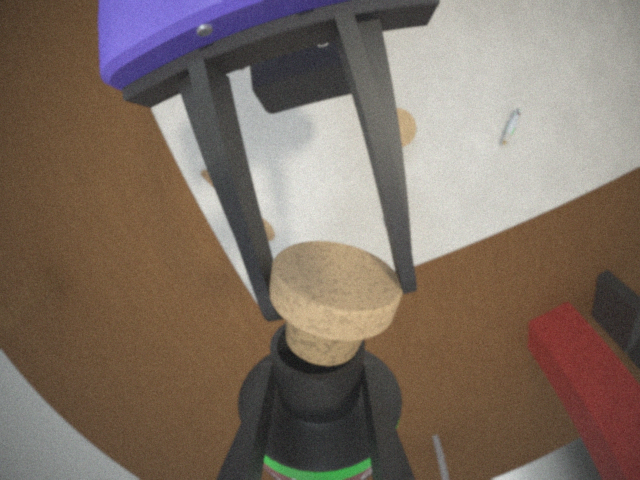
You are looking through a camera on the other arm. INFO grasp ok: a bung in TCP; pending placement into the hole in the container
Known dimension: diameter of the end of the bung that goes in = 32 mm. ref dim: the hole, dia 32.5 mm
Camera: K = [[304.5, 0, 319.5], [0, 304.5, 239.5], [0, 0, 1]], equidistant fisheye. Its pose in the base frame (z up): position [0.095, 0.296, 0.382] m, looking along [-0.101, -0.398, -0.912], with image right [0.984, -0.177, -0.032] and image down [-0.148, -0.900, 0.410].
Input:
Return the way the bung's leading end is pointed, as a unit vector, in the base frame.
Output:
[-0.35, -0.94, -0.02]
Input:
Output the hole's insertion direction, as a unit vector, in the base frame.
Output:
[-0.15, -0.99, -0.02]
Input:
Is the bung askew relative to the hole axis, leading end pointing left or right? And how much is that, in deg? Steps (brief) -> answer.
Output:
Leading end at (322, 337)
30 mm back along its center line: (338, 274)
If it were straight, that would be at (320, 272)
The difference has a component of 17.9 px right
At about 2.97 px/mm, that's 17.9 / 2.97 = 6.0 mm
Its back end leans asin(6.0 / 30) = 12° that way, so its leading end points left
Answer: 12° left
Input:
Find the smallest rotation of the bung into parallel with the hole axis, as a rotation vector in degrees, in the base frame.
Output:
[0, 0, 12]
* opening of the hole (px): (317, 343)
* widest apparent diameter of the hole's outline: 81 px
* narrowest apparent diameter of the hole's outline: 56 px
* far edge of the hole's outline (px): (316, 317)
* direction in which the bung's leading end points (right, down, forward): [-0.18, 0.89, 0.43]
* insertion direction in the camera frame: [0.02, 0.90, 0.43]
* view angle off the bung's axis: 47°
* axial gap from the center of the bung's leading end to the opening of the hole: 3.7 mm
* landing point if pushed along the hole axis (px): (322, 344)
